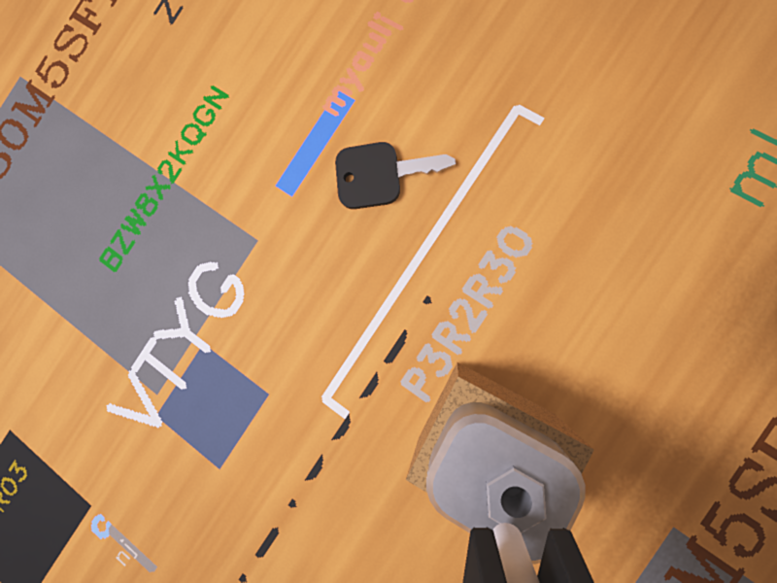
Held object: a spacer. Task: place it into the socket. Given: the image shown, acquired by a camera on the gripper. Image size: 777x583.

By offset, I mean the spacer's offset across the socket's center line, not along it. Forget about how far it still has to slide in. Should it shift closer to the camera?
Yes

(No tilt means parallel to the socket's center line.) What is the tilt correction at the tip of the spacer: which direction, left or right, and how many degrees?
Right, 2°

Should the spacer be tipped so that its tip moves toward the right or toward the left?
Its tip should move toward the right.

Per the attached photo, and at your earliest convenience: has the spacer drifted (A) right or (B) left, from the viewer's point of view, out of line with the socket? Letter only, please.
B

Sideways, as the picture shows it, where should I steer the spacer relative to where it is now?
Further right

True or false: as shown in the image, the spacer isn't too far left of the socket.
False
